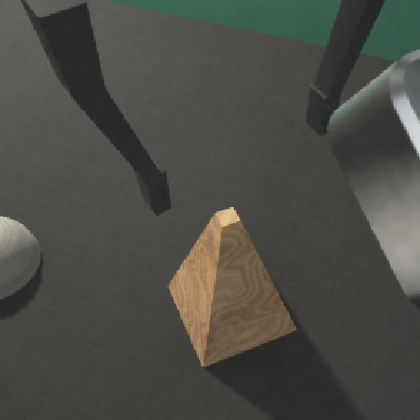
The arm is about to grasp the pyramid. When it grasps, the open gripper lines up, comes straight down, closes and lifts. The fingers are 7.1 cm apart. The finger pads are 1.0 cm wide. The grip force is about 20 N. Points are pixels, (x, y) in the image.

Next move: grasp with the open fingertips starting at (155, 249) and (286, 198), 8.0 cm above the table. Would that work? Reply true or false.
true
